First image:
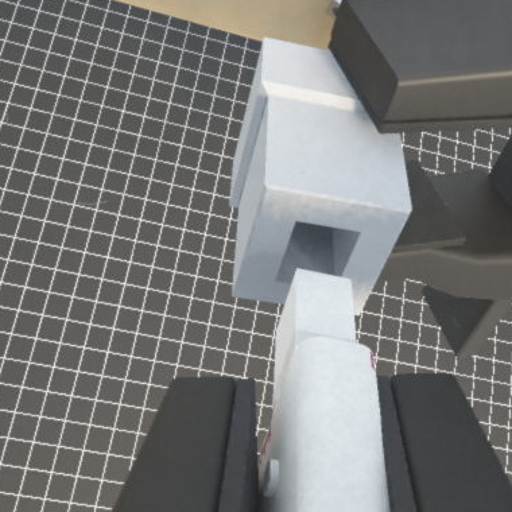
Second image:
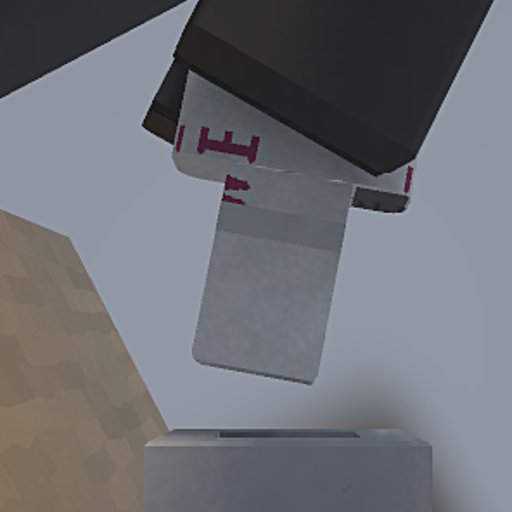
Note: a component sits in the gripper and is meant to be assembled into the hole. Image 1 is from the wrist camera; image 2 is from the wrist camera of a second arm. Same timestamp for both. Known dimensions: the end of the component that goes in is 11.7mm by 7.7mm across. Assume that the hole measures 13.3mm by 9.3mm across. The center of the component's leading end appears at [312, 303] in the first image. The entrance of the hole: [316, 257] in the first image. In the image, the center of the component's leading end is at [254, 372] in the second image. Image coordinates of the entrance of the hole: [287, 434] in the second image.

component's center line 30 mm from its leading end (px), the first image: [315, 494]
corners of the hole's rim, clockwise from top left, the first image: [295, 221], [361, 231], [335, 290], [274, 281]
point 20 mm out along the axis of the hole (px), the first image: [319, 380]
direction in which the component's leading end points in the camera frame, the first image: [0.00, -0.54, 0.84]
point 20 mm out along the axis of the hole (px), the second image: [287, 224]
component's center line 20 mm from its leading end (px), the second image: [293, 170]
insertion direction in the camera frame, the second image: [0.00, 1.00, -0.03]
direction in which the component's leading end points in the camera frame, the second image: [-0.19, 0.98, -0.09]
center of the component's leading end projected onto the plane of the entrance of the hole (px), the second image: [254, 434]
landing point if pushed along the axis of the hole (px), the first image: [312, 271]

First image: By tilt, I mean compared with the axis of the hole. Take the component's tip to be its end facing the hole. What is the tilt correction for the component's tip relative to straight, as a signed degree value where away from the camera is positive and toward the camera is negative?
-11°

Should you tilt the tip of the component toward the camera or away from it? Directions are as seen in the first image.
toward

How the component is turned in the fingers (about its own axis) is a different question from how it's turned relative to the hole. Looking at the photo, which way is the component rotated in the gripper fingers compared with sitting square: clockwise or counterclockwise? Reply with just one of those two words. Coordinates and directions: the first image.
clockwise

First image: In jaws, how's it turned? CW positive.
+16°

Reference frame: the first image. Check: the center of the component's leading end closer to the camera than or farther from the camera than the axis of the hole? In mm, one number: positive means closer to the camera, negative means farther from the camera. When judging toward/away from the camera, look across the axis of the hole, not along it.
-3.0

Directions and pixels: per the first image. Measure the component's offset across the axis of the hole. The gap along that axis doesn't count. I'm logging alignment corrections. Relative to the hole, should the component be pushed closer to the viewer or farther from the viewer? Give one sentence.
It should be pushed closer to the viewer.

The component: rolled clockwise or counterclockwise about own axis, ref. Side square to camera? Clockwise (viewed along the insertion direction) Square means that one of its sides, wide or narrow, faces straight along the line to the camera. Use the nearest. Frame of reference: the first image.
clockwise

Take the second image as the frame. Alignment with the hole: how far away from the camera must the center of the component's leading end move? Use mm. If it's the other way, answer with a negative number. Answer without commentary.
0.1
